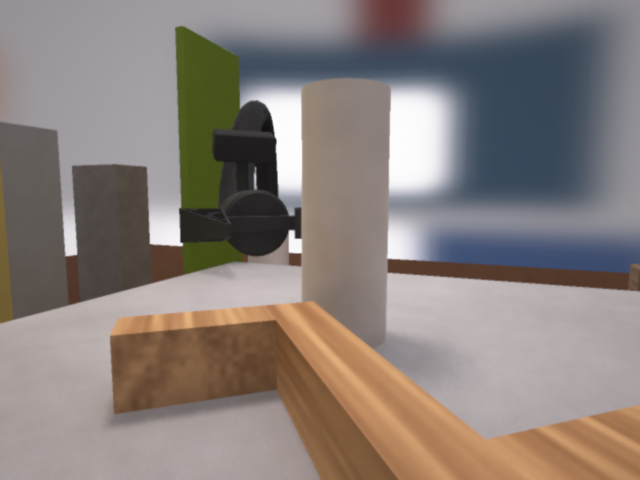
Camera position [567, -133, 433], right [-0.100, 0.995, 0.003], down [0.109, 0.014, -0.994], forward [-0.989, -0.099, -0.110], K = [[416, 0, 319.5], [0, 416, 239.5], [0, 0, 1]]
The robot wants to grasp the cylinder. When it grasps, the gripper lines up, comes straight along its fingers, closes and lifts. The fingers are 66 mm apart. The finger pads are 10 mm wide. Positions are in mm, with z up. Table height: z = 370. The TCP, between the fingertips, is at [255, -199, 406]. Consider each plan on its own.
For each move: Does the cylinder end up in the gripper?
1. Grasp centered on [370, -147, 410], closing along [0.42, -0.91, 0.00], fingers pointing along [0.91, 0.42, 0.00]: No
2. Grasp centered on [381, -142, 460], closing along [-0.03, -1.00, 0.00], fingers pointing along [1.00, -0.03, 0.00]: Yes
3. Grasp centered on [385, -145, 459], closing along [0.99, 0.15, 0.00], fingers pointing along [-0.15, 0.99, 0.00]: Yes
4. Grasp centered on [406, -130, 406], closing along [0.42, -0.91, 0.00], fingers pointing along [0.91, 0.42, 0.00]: Yes
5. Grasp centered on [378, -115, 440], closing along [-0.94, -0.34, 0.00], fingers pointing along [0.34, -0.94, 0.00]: No
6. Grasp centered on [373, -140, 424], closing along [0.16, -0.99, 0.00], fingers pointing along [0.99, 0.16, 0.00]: No
